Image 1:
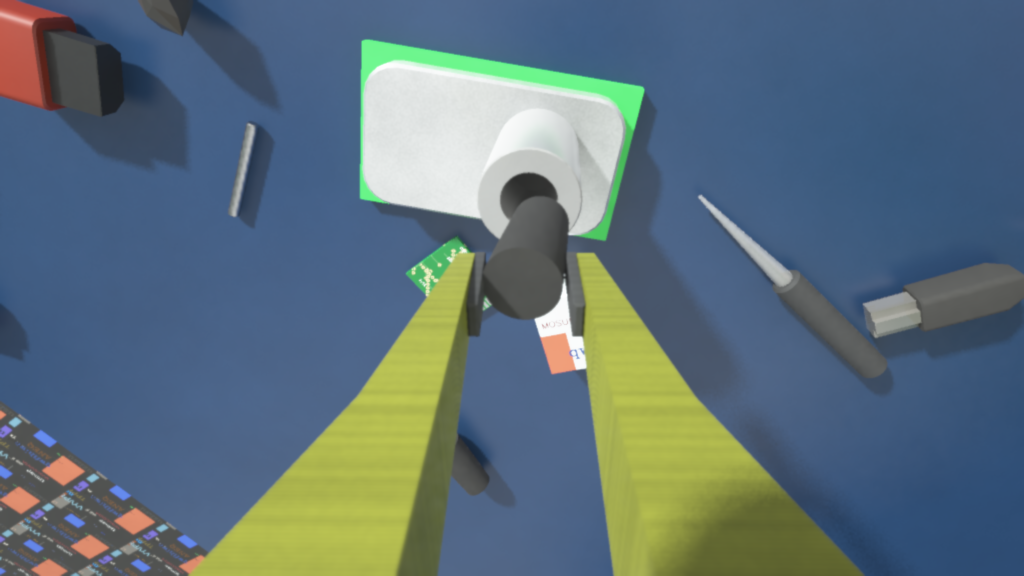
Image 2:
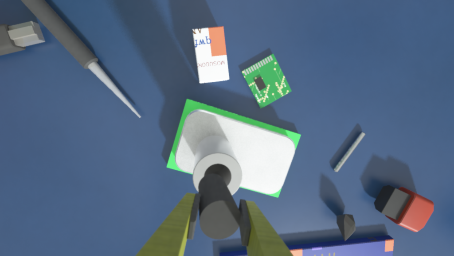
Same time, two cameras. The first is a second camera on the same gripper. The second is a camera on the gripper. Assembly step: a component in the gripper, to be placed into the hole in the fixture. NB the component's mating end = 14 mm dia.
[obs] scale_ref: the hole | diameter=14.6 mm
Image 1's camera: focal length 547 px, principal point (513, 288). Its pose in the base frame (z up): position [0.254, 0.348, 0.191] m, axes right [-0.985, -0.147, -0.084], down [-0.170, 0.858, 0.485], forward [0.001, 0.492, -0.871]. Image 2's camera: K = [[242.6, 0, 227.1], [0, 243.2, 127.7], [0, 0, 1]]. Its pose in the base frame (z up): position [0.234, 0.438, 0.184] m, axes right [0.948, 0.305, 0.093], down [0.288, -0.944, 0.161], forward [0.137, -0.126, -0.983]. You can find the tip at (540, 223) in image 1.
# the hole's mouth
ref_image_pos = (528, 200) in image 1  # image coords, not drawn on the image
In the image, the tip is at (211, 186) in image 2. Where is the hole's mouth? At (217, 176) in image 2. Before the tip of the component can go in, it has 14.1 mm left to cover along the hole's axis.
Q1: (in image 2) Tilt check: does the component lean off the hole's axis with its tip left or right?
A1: left
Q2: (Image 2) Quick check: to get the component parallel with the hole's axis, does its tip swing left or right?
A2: right
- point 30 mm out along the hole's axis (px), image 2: (221, 203)
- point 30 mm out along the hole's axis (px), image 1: (520, 252)
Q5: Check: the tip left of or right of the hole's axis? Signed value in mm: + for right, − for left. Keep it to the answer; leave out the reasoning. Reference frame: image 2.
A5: -3.4
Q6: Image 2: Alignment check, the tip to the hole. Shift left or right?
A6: right
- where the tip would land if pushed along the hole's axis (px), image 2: (211, 175)
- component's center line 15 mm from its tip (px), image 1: (532, 251)
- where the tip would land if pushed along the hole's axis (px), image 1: (543, 201)
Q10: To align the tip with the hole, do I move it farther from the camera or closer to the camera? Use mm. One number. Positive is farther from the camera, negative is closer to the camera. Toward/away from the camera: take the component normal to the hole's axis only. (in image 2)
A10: +1.0
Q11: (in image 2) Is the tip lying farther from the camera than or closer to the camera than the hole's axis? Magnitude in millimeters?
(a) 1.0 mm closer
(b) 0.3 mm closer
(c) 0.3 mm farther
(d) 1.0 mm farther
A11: a
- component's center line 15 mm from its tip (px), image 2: (215, 201)
